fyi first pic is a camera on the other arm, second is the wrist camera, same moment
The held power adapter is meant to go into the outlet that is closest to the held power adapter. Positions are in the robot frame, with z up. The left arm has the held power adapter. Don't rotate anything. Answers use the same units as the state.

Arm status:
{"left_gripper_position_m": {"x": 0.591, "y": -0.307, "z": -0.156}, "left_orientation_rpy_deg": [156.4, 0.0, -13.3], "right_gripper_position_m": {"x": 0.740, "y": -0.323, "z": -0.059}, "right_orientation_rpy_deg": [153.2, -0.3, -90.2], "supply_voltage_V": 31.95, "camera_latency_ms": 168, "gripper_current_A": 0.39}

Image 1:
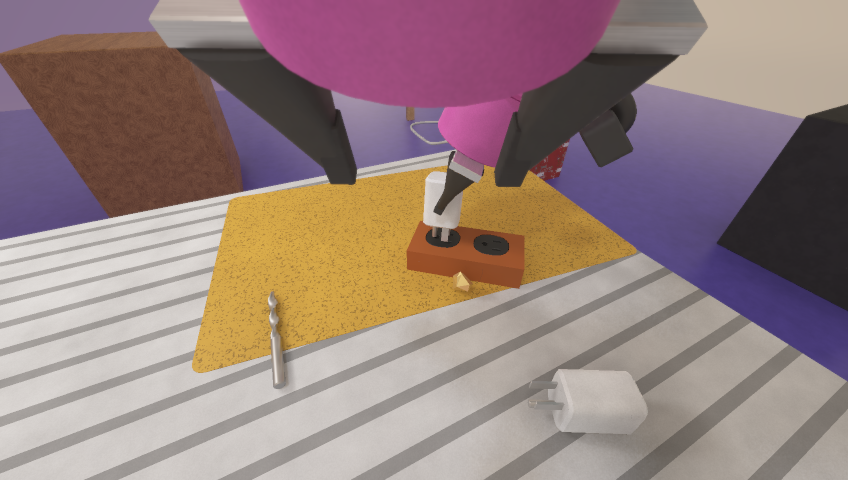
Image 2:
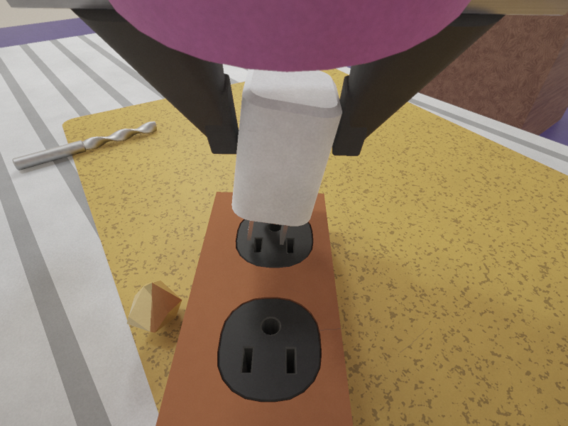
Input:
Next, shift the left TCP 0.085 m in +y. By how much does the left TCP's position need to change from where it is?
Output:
{"x": 0.000, "y": 0.085, "z": 0.000}
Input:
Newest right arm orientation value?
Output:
[153.2, -0.3, -90.2]
